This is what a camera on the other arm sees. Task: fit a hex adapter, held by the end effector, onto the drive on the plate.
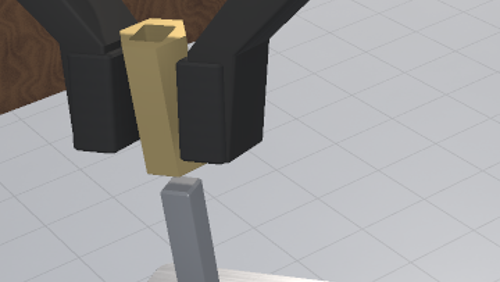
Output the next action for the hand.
It's lined up and straight, so guide it straight on.
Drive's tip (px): (180, 183)
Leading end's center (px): (176, 160)
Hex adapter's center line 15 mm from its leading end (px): (163, 92)
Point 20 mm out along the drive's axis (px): (163, 93)
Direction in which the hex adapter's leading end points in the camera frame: [0.08, 0.86, 0.51]
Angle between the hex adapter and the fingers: 15 deg
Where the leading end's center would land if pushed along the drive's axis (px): (180, 183)
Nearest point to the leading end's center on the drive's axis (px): (176, 160)
